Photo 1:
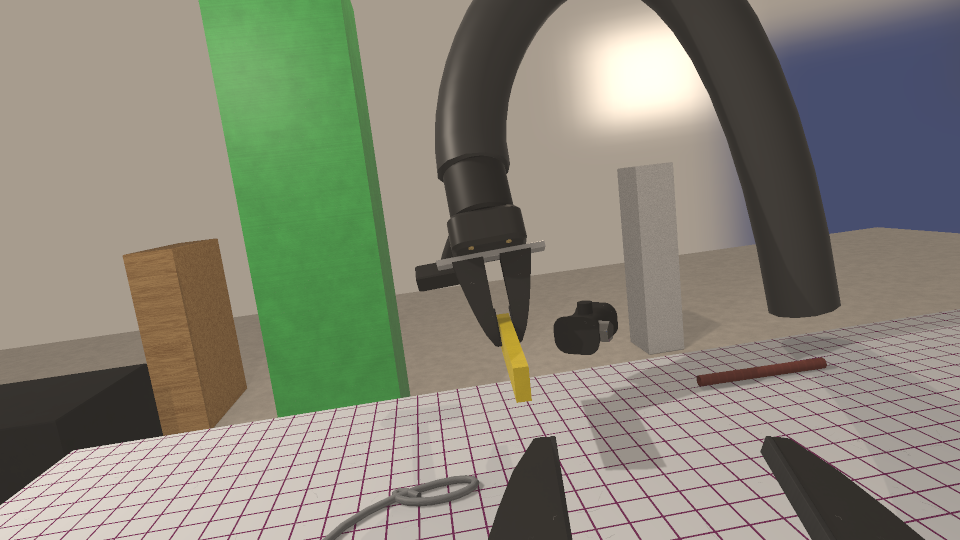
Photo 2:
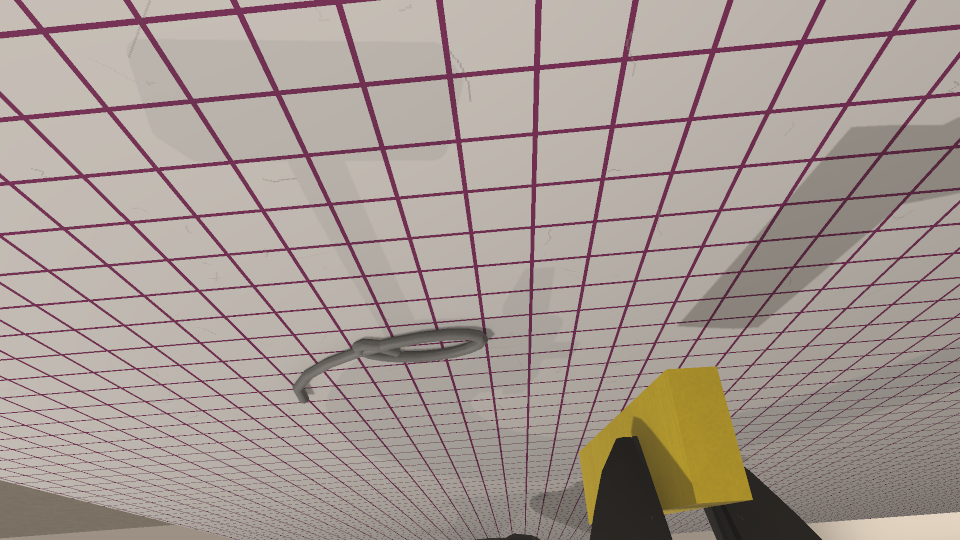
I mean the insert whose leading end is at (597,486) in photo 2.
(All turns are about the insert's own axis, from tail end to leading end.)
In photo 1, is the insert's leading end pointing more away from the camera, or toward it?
toward
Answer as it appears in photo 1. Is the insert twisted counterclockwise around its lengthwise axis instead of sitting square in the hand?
no
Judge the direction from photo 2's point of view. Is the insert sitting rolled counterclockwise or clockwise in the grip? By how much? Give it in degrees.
3.5 degrees counterclockwise
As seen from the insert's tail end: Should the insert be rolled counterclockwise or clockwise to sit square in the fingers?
clockwise
